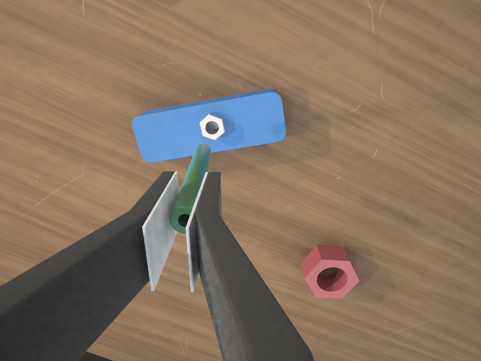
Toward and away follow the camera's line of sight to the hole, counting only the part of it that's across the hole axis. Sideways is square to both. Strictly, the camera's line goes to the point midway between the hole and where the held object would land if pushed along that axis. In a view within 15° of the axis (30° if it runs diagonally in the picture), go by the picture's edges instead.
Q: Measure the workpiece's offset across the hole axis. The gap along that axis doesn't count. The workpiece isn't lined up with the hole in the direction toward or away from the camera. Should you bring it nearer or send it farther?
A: Nearer
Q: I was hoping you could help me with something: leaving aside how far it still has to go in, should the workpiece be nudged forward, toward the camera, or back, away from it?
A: forward
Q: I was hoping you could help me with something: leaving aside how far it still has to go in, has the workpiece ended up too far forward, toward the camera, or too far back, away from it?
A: back
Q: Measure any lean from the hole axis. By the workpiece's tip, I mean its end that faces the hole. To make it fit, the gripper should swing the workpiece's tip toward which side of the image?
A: Right
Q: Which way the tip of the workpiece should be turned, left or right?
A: It should be turned to the right.
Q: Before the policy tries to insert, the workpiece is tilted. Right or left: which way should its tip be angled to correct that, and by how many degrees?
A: Right, 2 degrees
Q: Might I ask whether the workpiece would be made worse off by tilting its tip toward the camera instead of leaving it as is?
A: No
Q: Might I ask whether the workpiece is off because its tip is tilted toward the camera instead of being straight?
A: No
